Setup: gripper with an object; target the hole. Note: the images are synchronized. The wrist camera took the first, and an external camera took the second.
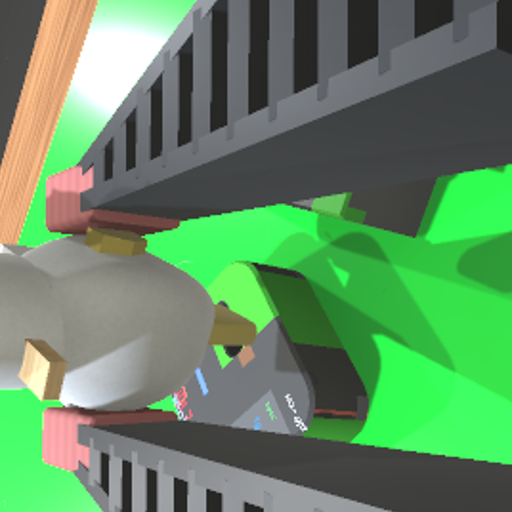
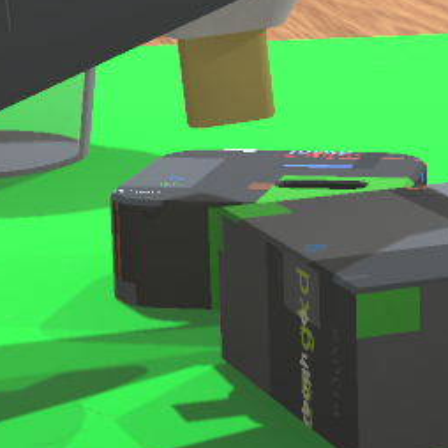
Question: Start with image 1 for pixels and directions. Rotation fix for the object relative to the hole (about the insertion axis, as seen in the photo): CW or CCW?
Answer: CW

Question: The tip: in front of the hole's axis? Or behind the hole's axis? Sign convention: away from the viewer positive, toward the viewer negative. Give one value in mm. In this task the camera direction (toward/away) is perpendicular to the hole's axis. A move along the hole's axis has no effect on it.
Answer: -17

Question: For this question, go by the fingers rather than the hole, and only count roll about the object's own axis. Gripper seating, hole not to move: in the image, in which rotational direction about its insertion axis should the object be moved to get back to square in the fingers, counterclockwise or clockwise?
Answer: Counterclockwise

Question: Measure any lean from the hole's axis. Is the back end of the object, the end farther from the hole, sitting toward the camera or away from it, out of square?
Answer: Toward the camera

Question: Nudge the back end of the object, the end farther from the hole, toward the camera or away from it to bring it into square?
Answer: Away from it
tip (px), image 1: (235, 324)
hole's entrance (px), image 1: (226, 328)
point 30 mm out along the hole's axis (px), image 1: (117, 314)
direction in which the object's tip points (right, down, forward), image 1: [0.84, 0.02, 0.54]
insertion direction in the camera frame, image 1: [0.86, 0.10, 0.50]
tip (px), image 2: (231, 121)
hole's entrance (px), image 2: (321, 184)
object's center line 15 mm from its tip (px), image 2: (220, 22)
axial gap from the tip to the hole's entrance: 12 mm
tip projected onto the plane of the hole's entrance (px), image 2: (234, 201)
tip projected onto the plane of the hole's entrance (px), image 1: (279, 331)
